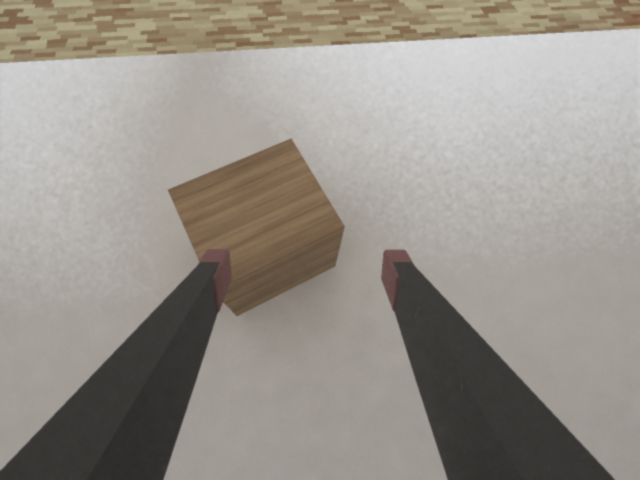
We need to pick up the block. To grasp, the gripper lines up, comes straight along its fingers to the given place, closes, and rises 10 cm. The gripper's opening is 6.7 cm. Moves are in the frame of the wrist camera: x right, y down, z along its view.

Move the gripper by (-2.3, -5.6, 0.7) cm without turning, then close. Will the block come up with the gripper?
No.
